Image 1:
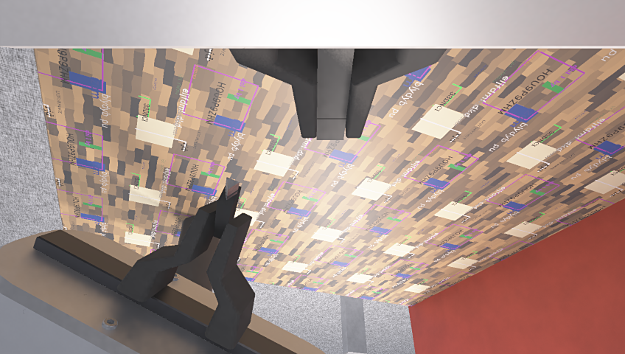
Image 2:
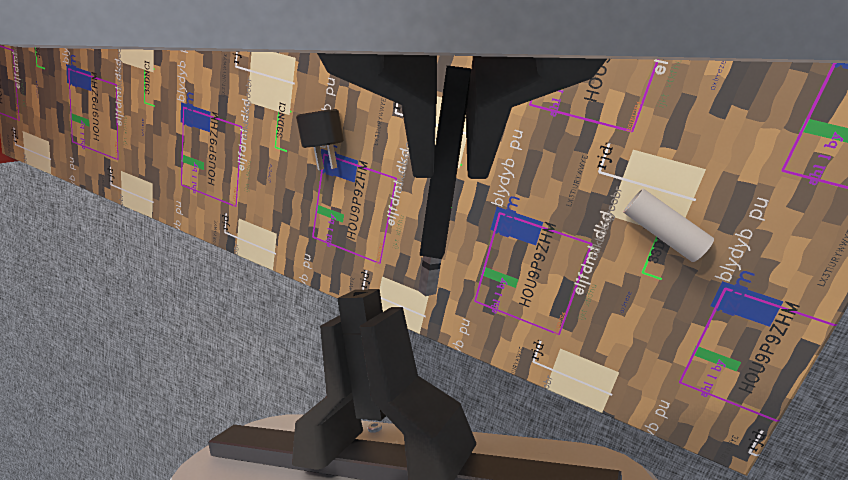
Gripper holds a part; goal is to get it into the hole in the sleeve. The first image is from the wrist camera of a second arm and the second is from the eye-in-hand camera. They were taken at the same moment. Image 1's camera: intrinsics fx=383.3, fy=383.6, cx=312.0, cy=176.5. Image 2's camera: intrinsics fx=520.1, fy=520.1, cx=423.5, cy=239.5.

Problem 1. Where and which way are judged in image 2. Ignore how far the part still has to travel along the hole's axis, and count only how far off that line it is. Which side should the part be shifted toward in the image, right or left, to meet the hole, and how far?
Left, 16.9 mm

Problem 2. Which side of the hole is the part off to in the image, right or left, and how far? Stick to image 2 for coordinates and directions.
Right, 16.9 mm

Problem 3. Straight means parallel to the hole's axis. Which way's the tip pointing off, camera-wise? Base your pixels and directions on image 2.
Away from the camera.

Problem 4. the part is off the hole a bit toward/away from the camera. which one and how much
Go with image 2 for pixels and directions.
toward, 30.5 mm

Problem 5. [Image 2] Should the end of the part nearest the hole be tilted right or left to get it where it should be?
right
